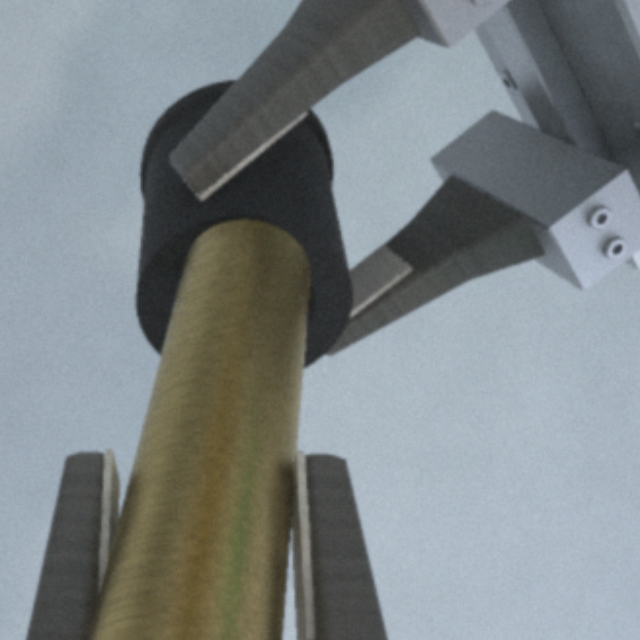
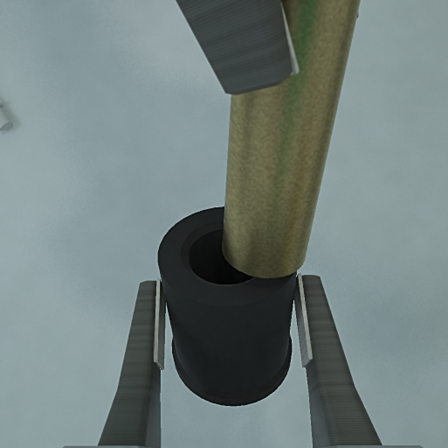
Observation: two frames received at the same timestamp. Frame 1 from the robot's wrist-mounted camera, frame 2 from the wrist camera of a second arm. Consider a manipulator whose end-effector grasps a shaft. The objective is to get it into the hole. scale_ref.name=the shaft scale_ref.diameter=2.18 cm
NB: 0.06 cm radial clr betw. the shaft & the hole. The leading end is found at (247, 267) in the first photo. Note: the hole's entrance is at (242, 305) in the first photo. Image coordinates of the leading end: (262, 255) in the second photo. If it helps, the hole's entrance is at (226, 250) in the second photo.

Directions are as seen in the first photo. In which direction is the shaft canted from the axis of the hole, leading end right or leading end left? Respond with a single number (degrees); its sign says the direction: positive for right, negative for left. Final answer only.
+7

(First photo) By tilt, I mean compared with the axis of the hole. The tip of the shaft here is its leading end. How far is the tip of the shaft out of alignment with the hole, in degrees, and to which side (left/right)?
7 degrees, right

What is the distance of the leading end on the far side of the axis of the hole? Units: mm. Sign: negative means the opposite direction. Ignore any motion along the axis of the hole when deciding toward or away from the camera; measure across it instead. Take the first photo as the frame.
-11.6

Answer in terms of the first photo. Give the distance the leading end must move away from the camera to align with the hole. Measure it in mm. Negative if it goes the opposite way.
+11.6

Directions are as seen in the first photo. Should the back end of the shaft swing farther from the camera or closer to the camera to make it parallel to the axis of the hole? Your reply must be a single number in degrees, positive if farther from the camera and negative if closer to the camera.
+2

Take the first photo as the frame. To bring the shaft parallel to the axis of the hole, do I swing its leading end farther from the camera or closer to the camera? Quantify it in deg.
2 deg closer

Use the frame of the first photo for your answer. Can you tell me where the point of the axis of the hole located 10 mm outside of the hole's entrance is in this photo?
(244, 339)

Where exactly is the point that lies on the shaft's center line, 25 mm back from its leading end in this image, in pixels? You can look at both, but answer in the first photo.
(232, 356)

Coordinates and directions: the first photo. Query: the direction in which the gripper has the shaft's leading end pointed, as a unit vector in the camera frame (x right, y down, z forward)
[0.22, -0.63, 0.75]

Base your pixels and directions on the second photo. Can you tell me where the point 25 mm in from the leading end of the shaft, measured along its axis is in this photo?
(273, 172)

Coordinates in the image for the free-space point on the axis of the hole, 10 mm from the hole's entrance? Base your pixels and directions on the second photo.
(225, 223)

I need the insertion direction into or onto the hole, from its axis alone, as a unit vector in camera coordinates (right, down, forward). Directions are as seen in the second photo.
[0.09, 0.74, 0.67]

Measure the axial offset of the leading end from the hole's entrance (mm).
4.0

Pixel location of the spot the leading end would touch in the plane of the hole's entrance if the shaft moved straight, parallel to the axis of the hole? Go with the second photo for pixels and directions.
(262, 266)

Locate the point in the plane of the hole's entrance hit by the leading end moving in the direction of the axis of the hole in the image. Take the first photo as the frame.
(247, 254)

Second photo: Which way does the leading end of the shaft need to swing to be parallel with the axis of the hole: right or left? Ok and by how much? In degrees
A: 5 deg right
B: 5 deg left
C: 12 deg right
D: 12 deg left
A

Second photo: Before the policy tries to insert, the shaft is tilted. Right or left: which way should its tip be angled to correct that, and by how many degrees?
Right, 5 degrees

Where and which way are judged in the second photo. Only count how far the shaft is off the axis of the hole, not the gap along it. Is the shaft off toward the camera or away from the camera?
toward the camera

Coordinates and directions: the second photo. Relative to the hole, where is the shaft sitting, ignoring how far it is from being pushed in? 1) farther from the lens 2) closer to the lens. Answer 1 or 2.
2
